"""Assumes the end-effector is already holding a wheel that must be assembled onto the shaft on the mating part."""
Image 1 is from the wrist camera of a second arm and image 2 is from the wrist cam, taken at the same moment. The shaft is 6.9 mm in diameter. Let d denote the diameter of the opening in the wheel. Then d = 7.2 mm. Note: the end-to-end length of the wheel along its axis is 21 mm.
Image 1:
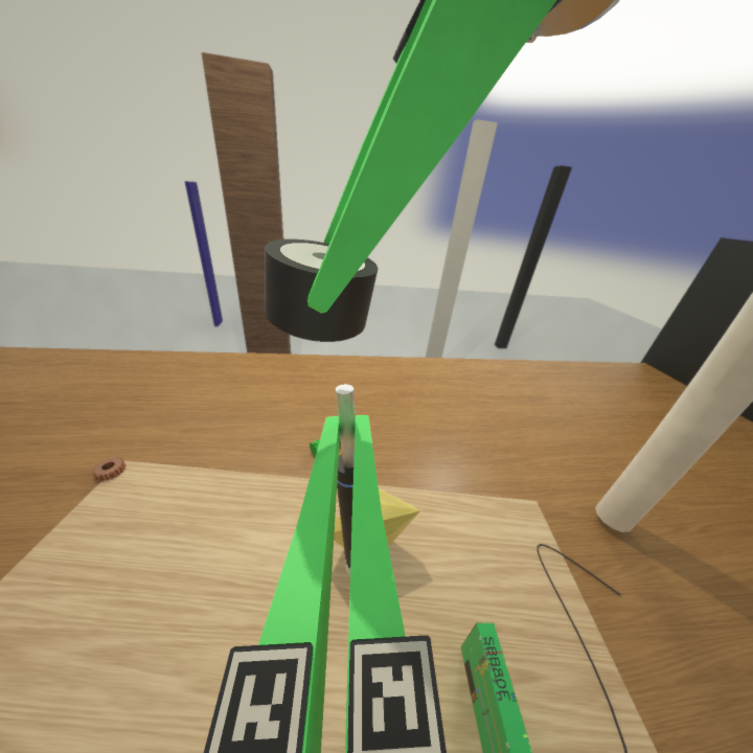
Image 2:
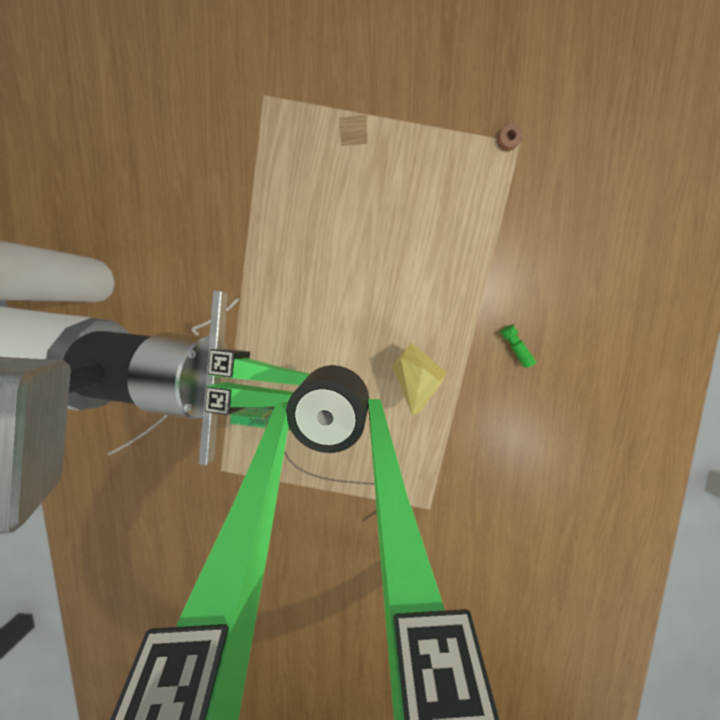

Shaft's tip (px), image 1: (344, 389)
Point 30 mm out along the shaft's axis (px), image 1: (338, 314)
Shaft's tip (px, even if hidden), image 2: (335, 400)
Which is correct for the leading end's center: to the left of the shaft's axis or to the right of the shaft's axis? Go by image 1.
Left
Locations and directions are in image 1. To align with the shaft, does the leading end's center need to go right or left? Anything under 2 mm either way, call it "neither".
Right
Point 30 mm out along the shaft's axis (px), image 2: (330, 413)
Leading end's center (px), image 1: (317, 317)
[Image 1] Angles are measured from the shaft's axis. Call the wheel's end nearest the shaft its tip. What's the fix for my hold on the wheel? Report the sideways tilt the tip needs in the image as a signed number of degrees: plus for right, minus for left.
12°
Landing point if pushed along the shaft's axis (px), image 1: (325, 388)
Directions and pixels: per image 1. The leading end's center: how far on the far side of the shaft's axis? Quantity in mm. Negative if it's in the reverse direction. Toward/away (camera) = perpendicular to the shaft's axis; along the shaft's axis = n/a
2.2
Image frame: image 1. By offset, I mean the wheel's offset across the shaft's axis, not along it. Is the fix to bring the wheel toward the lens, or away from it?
Toward the lens, 2.2 mm.
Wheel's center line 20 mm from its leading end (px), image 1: (323, 258)
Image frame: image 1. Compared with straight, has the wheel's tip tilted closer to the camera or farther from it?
Farther from the camera.
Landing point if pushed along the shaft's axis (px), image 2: (338, 387)
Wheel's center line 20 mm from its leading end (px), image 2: (325, 417)
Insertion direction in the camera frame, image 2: [-0.02, -0.05, 1.00]
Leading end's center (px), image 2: (335, 397)
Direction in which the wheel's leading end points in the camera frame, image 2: [0.12, -0.26, 0.96]
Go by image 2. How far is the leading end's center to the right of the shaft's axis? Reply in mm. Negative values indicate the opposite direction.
2.0
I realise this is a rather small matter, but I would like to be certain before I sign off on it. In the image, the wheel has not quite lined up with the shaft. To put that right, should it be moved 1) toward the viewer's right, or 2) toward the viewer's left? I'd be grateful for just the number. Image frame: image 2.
2
